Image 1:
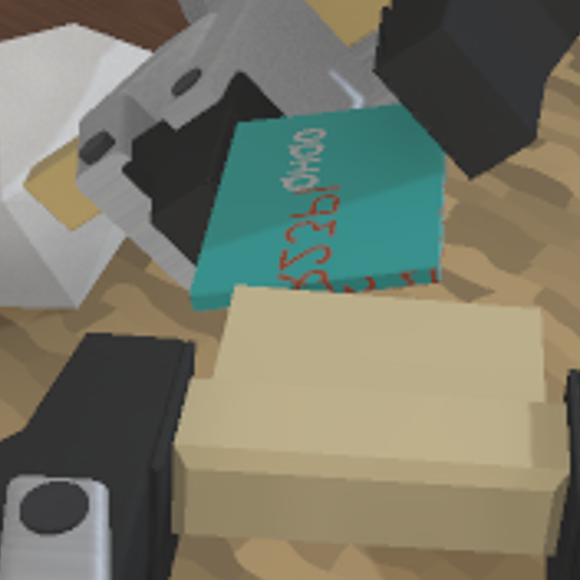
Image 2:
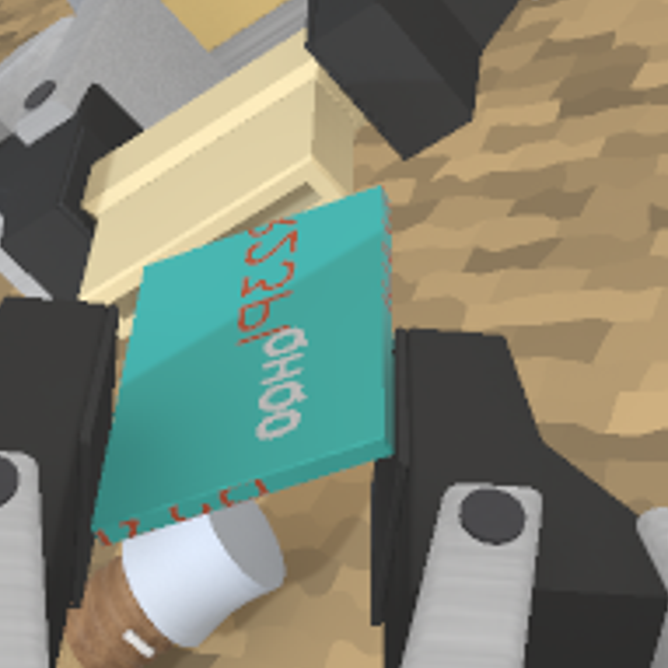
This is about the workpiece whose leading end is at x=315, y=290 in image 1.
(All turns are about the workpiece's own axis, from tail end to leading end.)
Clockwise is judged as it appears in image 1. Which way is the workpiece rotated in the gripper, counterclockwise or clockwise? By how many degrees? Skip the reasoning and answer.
29° clockwise
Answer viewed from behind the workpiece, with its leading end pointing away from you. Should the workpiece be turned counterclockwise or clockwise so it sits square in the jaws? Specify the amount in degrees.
29° clockwise
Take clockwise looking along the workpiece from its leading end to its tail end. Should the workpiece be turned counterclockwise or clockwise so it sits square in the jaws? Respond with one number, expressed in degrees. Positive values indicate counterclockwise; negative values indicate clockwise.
29
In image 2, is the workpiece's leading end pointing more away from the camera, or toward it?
away
